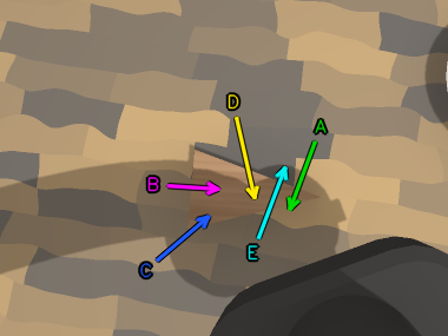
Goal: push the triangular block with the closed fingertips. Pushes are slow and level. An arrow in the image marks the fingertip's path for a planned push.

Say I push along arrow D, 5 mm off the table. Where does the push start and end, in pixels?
From [236, 118] to [254, 197]

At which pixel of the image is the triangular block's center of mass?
[237, 191]

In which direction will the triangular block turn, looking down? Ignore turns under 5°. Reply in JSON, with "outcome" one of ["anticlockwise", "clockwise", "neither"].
{"outcome": "clockwise"}
